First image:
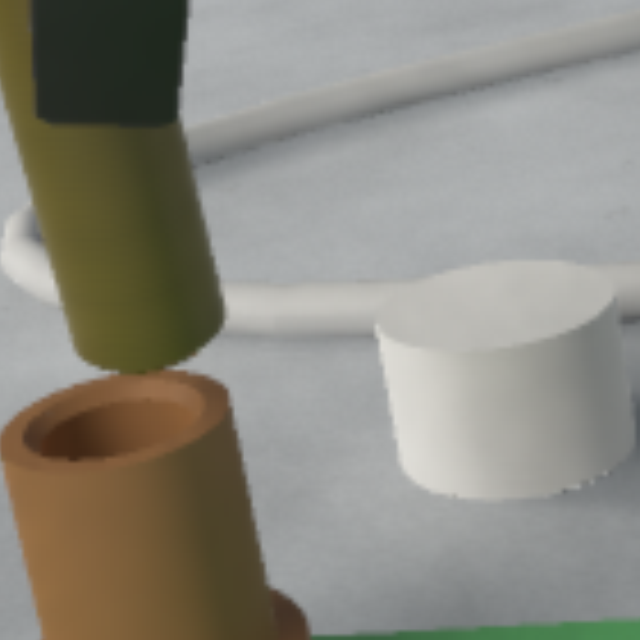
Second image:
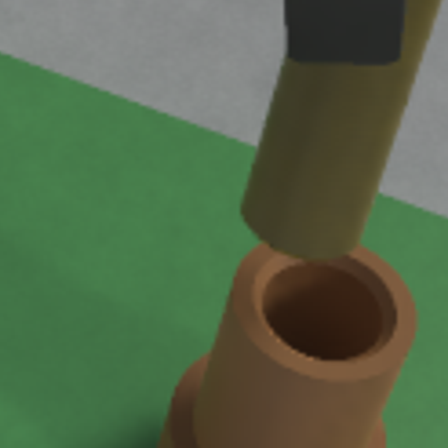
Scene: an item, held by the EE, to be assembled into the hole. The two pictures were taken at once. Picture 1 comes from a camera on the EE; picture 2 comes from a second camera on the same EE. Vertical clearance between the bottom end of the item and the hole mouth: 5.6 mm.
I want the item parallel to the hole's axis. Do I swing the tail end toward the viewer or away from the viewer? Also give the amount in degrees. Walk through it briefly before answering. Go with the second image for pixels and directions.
Lower end at (298, 228)
10 mm back along its center line: (333, 117)
If it were straight, that would be at (330, 134)
The difference has a component of 19.7 px away from the viewer
At about 9.11 px/mm, that's 19.7 / 9.11 = 2.2 mm
Its tail end leans asin(2.2 / 10) = 13° that way, so its lower end points toward the viewer
Answer: Toward, 13 degrees
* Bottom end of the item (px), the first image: (151, 335)
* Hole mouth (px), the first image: (113, 418)
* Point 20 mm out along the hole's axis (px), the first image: (45, 112)
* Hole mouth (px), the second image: (325, 303)
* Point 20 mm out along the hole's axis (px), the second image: (394, 117)
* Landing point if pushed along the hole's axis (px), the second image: (282, 276)
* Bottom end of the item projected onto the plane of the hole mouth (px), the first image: (169, 420)

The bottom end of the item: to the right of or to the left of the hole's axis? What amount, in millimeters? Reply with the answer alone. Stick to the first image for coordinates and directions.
Right, 3.4 mm

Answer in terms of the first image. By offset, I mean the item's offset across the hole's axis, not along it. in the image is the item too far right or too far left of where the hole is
too far right
